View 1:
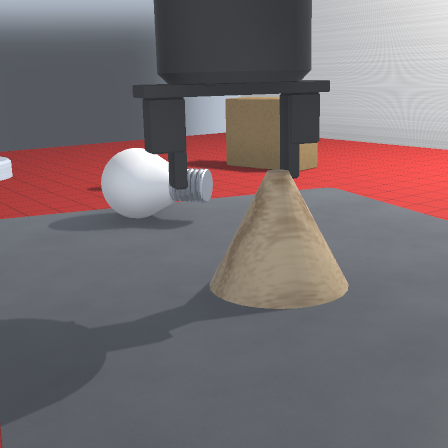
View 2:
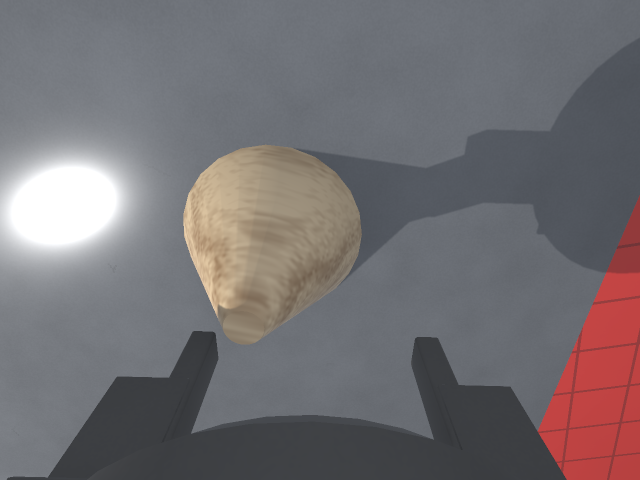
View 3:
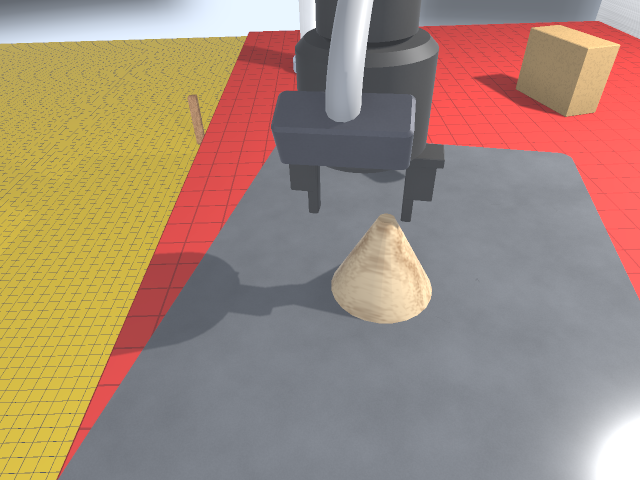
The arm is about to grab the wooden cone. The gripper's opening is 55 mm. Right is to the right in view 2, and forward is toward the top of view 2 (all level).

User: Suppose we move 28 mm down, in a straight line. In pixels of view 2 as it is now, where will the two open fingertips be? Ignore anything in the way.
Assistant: (238, 290) and (394, 295)

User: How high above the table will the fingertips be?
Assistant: 26 mm

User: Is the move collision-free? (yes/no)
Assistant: no

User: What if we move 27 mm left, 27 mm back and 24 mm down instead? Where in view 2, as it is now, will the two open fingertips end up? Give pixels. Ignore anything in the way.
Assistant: (171, 356) and (318, 360)

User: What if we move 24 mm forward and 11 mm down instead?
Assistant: (218, 251) and (412, 256)
